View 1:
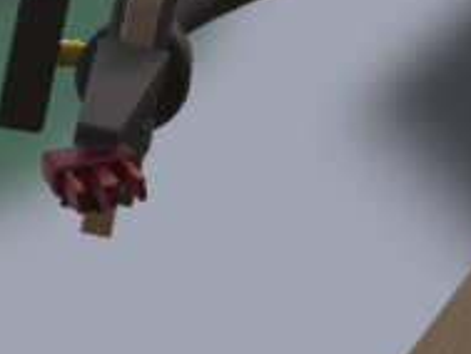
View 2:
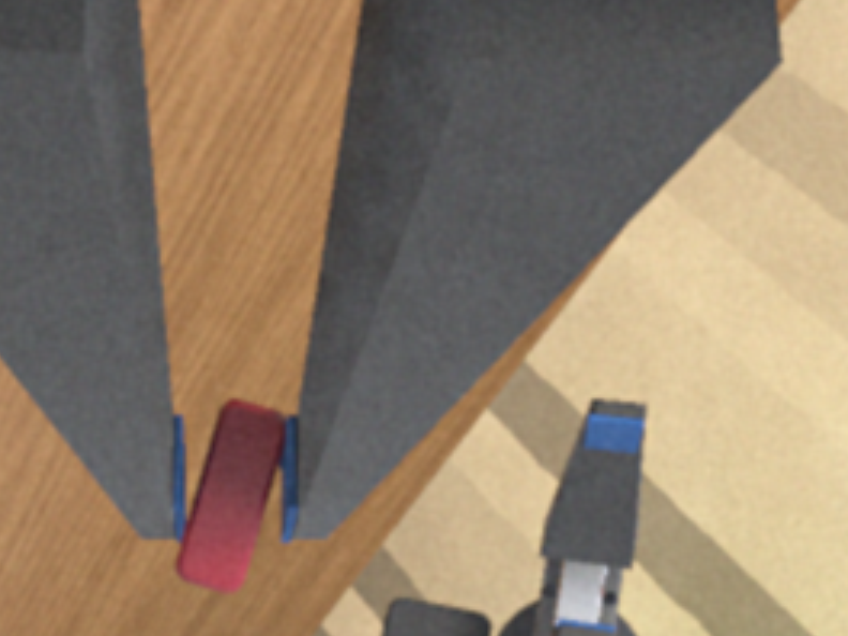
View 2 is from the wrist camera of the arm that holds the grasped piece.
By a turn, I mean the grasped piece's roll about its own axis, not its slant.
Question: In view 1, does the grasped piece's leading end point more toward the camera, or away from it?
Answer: Toward
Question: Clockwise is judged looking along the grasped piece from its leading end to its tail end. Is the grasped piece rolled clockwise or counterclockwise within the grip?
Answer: Counterclockwise
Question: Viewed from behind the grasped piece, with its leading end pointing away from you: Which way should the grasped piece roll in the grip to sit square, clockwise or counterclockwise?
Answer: Counterclockwise
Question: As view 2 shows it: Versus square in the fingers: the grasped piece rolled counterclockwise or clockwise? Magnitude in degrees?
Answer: Clockwise, 16.2 deg
